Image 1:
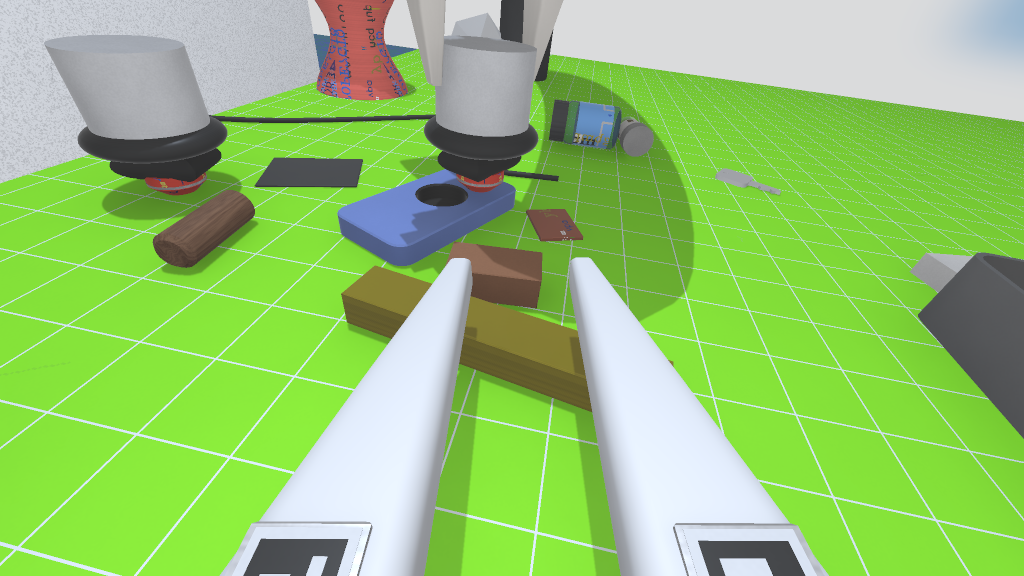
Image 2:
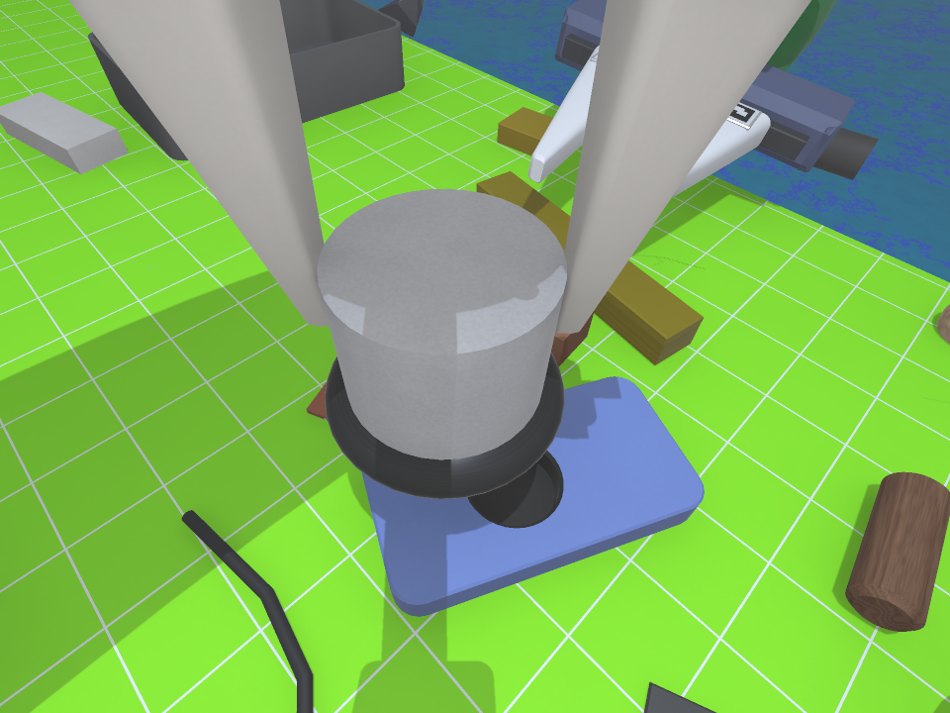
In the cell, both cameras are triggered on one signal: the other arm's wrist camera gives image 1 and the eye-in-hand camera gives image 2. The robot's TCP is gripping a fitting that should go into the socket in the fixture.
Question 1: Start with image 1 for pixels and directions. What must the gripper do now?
Move the fitting 20 mm to the left and 3 mm nearer to the camera. Then guide it straight in.
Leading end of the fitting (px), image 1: (479, 186)
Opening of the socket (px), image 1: (442, 194)
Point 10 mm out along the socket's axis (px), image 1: (441, 177)
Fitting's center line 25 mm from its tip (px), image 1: (481, 141)
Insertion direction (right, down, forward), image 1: [-0.10, 0.80, 0.60]
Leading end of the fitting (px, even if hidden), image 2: (446, 447)
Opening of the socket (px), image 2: (513, 479)
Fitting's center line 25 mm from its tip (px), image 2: (445, 396)
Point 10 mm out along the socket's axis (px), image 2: (516, 462)
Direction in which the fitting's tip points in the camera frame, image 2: [-0.03, 0.63, 0.77]
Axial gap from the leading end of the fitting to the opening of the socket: 4 mm
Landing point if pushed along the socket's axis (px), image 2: (446, 455)
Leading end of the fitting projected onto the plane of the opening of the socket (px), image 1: (479, 193)
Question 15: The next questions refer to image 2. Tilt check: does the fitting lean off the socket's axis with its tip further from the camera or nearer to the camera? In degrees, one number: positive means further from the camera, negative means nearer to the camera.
1
